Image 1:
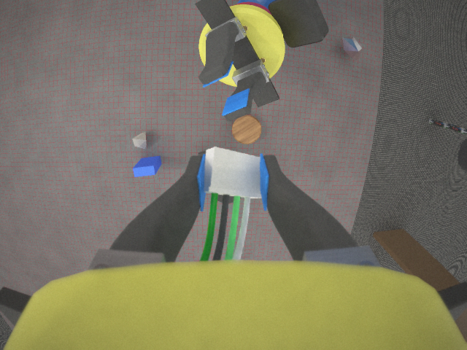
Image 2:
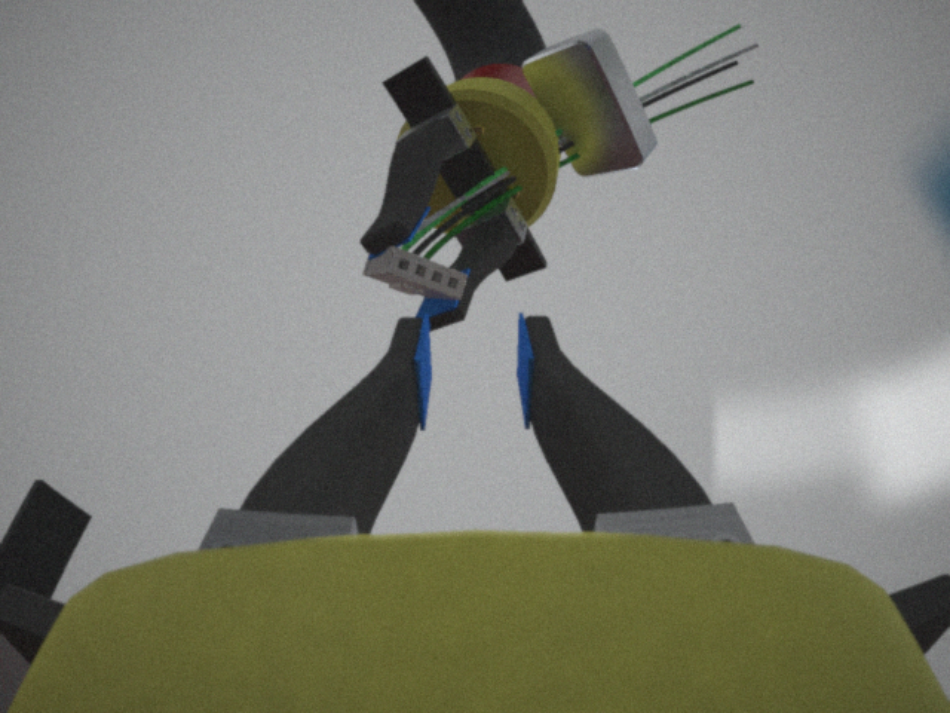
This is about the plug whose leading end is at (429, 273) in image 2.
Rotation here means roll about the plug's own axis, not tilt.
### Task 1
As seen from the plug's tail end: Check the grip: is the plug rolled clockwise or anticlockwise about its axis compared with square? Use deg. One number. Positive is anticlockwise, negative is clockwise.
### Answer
-32

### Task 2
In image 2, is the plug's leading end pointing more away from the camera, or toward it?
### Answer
toward

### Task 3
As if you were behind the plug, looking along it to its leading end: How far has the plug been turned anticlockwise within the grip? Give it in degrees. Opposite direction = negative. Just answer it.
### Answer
-32

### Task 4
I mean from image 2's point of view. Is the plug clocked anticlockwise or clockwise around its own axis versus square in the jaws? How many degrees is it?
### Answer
anticlockwise, 32 degrees

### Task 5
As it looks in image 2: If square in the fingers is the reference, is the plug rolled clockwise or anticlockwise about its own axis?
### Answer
anticlockwise
